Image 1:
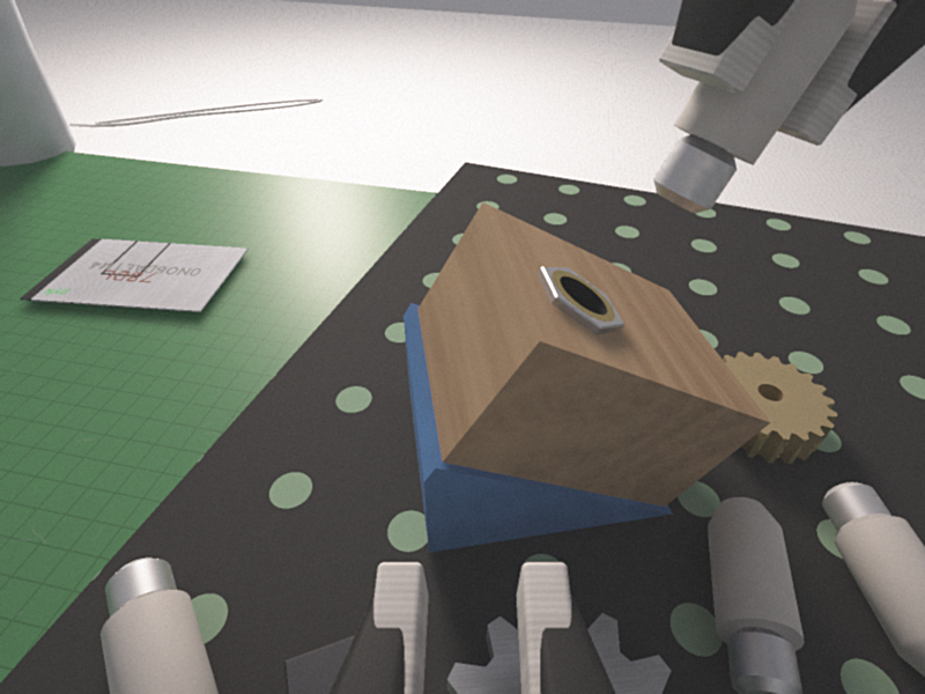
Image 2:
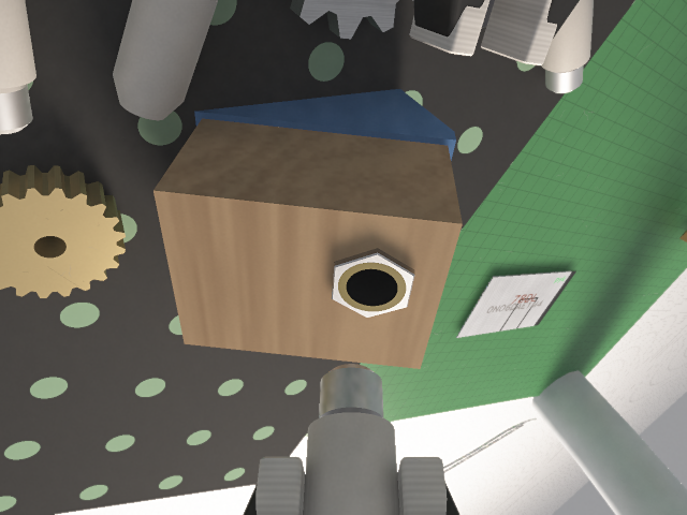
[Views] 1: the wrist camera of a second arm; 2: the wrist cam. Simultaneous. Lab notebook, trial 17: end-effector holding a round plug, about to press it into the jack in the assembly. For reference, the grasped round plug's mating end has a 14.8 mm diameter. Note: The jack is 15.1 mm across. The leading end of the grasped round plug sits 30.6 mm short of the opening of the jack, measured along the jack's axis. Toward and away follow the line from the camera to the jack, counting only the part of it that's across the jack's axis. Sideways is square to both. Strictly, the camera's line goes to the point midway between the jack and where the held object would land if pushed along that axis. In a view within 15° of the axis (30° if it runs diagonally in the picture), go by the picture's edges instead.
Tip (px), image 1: (676, 202)
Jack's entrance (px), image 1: (583, 295)
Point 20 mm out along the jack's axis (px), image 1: (634, 233)
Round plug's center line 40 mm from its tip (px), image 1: (792, 19)
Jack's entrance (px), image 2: (371, 288)
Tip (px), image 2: (351, 374)
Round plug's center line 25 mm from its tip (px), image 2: (351, 482)
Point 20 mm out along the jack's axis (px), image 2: (369, 341)
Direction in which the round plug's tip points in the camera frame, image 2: [0.00, -0.74, 0.68]
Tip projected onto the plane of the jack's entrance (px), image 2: (357, 287)
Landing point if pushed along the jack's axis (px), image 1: (595, 299)
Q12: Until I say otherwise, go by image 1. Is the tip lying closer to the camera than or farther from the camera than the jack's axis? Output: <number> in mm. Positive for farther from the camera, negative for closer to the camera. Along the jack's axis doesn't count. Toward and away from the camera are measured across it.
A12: +2.8
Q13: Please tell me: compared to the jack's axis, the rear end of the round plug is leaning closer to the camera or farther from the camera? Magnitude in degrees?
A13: Farther, 3 deg
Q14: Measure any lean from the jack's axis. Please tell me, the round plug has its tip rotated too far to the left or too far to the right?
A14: Too far to the right.
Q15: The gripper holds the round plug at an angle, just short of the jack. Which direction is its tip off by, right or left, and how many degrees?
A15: Right, 8 degrees
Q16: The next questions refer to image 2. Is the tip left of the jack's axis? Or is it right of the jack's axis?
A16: Left
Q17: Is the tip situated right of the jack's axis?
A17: No
